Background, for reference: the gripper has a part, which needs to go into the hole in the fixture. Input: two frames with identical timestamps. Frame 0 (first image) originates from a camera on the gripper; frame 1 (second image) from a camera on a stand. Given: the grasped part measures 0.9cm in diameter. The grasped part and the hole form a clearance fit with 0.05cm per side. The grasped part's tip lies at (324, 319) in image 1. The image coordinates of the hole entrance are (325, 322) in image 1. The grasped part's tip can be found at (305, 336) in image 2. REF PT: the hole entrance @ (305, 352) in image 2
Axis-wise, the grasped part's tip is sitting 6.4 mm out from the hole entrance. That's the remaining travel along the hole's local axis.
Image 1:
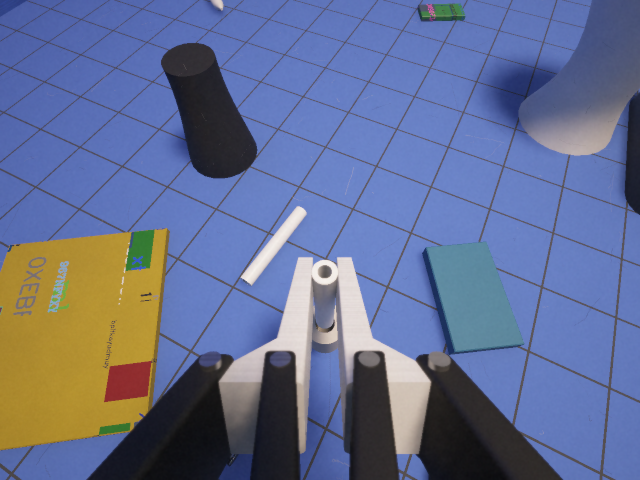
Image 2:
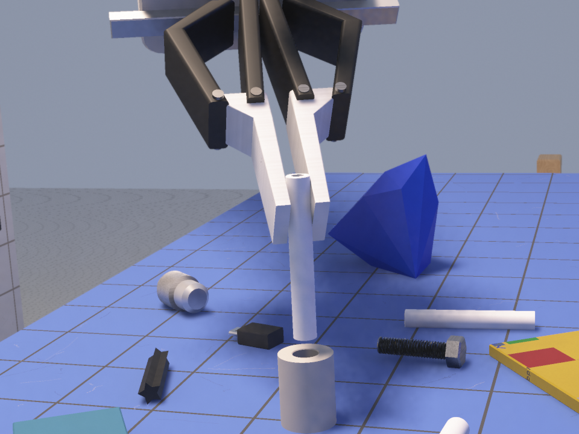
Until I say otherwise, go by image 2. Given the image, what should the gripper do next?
It's lined up and straight, so push it straight in.
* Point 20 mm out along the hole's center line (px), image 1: (325, 312)
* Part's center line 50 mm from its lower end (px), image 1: (324, 284)
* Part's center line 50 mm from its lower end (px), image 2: (299, 208)
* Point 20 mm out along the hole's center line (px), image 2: (303, 302)
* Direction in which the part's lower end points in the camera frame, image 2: [0.05, 0.98, 0.21]
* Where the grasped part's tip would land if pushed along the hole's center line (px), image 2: (305, 352)
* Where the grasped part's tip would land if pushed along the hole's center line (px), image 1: (324, 322)

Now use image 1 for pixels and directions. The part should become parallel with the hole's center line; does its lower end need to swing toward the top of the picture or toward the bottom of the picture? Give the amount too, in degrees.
0°
